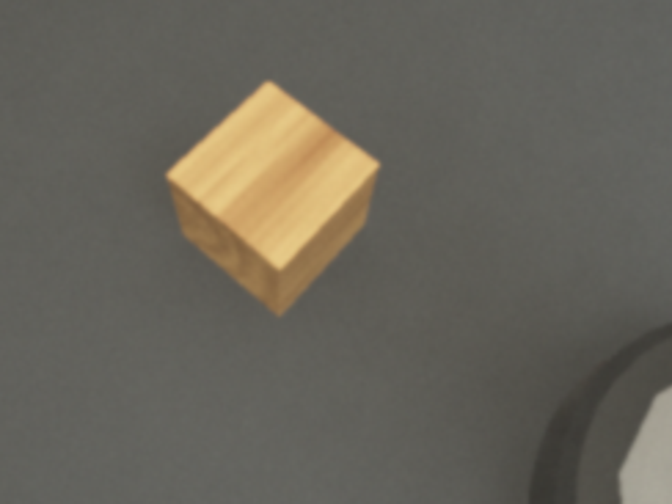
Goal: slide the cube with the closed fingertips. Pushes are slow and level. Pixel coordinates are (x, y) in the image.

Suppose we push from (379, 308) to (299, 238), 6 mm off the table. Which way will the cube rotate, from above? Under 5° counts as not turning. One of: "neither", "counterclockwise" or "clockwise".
neither
